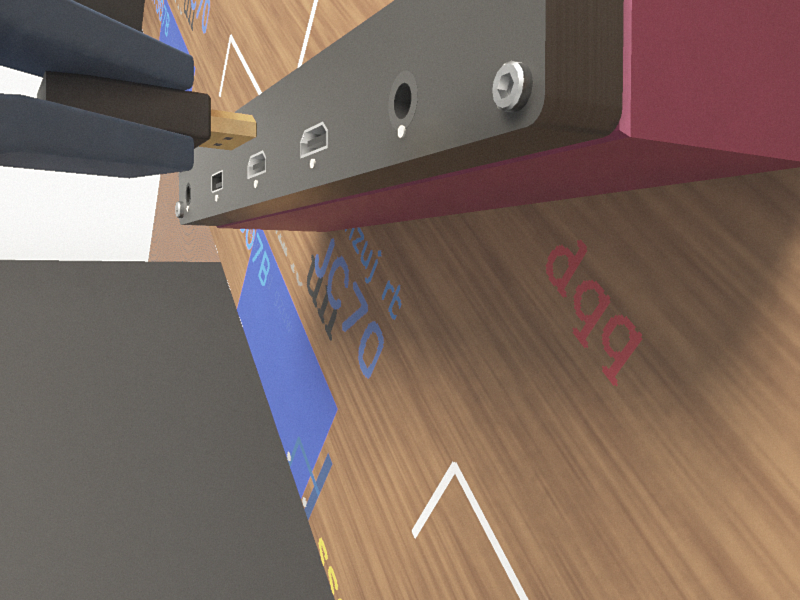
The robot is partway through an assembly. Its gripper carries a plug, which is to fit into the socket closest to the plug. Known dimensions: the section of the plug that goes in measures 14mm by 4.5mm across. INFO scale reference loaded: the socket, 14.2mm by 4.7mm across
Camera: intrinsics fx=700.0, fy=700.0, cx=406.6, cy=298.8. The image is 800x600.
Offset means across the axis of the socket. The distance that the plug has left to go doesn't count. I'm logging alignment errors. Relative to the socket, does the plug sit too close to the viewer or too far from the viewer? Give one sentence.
It sits too close to the viewer.
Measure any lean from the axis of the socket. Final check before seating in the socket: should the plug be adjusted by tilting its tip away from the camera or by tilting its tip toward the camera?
It should be adjusted by tilting its tip 2.1° toward the camera.
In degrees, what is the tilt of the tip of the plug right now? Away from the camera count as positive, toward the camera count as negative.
+2.1°
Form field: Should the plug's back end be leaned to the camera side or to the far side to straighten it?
The back end should be leaned 2.1° to the far side.
